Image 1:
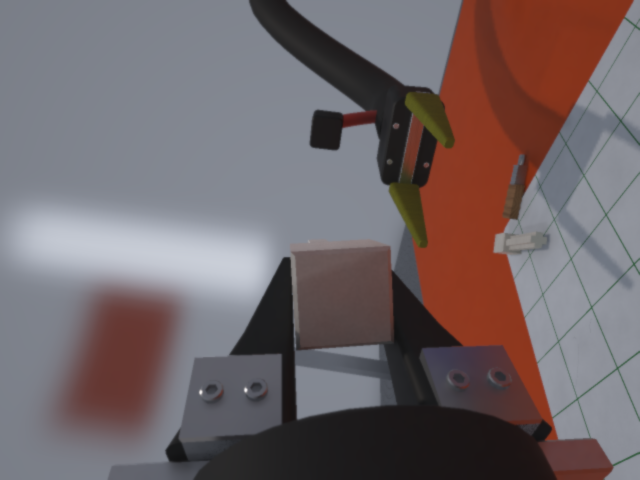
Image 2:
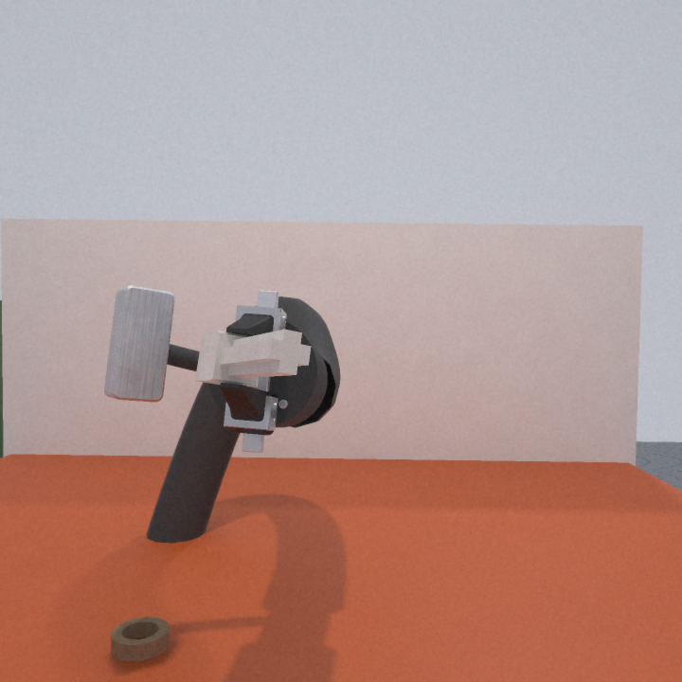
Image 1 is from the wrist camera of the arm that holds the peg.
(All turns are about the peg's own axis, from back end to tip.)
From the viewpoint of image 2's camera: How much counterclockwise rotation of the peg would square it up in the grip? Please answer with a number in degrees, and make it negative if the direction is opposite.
2
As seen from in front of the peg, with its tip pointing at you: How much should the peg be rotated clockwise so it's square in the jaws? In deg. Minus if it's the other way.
-2
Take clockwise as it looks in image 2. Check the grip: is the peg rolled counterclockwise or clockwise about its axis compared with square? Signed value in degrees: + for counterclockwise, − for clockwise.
-2
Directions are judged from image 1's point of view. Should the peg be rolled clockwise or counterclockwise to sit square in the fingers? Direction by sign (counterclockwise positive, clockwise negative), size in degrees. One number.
-2
